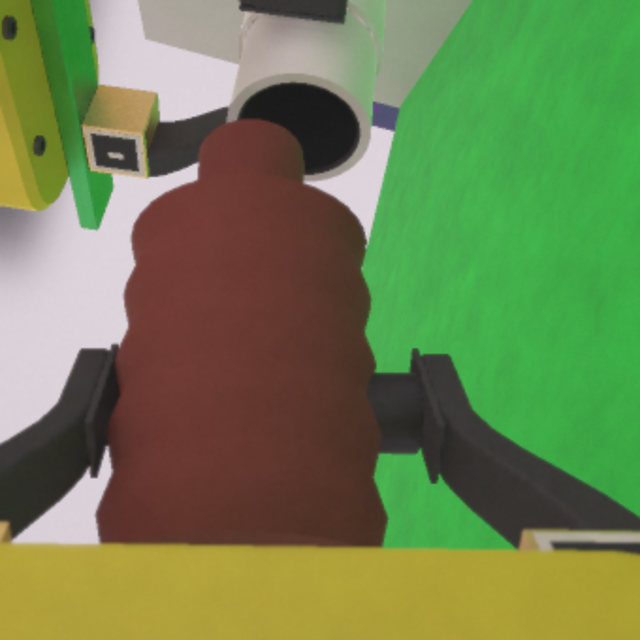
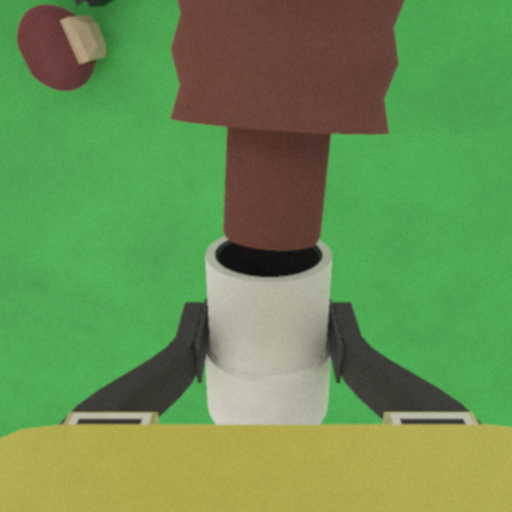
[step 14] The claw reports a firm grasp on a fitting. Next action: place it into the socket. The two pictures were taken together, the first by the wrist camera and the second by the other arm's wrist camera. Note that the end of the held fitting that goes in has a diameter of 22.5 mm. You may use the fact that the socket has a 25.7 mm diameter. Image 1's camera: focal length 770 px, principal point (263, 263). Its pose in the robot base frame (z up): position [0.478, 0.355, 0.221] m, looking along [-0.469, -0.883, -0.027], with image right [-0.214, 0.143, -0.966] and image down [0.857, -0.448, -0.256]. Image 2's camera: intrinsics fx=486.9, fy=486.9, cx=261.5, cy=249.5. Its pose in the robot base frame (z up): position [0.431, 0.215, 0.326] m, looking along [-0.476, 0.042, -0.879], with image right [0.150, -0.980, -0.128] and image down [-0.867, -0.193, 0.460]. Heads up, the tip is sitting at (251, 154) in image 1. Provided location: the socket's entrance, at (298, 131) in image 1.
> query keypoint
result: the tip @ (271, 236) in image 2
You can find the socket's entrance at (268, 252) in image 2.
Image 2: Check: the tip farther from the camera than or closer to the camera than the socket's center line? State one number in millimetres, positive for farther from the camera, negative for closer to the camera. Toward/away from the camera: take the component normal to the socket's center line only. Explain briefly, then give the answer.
Image 2: tip at (271, 236), socket at (268, 252)
Image 1: tip at (251, 154), socket at (298, 131)
Let g be the gap along the axis, d the offset away from image 2's camera, and s the offset to the right in image 2
s ≈ 0.6 mm
In image 2 it looks 3.7 mm out along the axis: 0.91 g + 0.42 d = 3.7
In image 1 it looks -9.3 mm across the axis (right is positive): 1.0 d + 0.01 s = -9.3
Solving: g = 8.4 mm, d = -9.3 mm
So: -9.3
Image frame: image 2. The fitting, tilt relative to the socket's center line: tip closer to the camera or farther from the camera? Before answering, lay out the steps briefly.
Tip at (271, 236)
30 mm back along its center line: (281, 100)
If it were straight, that would be at (272, 101)
The difference has a component of 2.4 px farther from the camera
At about 0.63 px/mm, that's 2.4 / 0.63 = 3.8 mm
Its back end leans asin(3.8 / 30) = 7° that way, so its tip points closer to the camera
So: closer
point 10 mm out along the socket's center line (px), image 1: (293, 163)
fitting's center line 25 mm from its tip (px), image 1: (248, 249)
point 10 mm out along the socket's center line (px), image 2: (268, 215)
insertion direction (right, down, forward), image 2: [0.00, 0.91, 0.41]
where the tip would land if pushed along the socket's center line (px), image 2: (271, 268)
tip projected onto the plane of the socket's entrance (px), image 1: (256, 127)
